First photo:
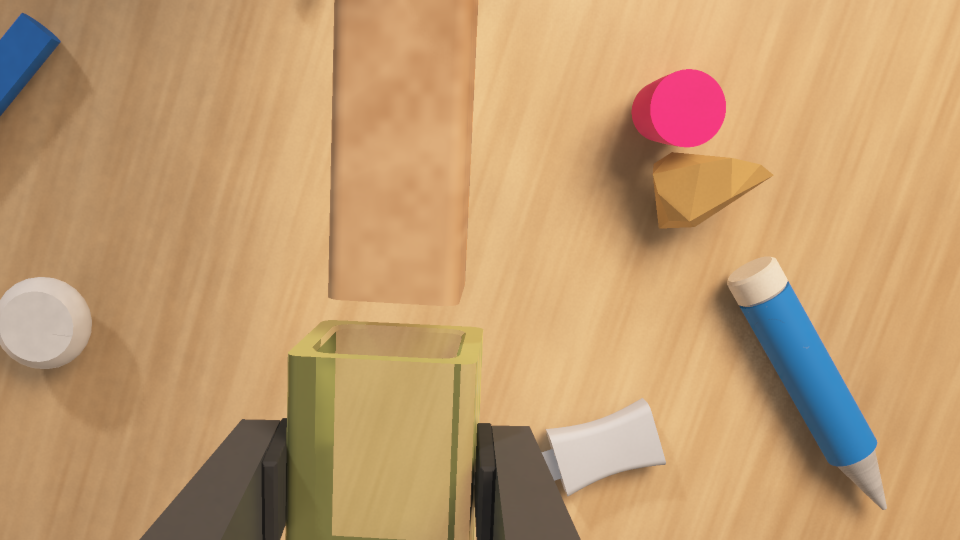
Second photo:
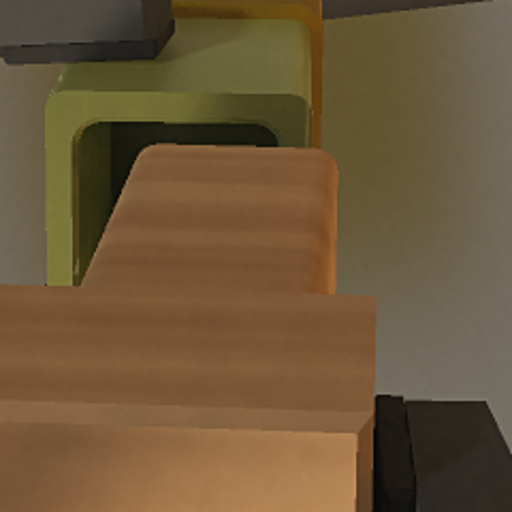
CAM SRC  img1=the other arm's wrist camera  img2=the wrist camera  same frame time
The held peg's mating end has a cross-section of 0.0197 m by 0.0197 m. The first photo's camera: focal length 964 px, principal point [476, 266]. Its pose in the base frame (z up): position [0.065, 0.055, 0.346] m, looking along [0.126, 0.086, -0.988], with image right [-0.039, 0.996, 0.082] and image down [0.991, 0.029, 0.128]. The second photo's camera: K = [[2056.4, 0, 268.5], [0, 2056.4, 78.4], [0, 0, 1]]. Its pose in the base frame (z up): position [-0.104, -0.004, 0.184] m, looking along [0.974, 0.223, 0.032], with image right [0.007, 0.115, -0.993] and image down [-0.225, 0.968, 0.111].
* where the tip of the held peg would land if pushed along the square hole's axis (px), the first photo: [398, 332]
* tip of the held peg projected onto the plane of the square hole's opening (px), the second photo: [237, 222]
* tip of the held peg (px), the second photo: [235, 243]
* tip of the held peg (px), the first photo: [399, 289]
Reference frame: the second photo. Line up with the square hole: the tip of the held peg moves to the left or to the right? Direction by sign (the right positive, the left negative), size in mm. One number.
-6
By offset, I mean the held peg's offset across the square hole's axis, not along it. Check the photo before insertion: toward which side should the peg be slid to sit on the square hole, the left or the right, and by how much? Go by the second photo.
The left, 6 mm
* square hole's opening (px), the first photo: [392, 340]
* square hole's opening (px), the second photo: [178, 220]
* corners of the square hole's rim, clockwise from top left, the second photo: [77, 122], [279, 125], [276, 317], [78, 314]
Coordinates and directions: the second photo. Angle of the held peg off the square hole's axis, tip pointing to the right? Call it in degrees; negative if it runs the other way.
2
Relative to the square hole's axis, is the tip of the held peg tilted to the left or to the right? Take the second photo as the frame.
right
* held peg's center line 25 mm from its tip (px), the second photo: [214, 334]
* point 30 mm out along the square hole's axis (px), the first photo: [398, 141]
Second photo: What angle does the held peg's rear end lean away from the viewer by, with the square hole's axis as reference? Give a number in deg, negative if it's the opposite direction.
1
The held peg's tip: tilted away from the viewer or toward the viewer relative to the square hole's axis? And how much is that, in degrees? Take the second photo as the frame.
1 degree toward
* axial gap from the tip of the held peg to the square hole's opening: 7 mm
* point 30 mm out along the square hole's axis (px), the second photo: [157, 322]
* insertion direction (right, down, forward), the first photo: [-0.04, 0.99, 0.13]
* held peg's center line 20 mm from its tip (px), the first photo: [404, 162]
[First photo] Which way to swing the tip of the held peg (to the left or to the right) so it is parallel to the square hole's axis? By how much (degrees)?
0 degrees
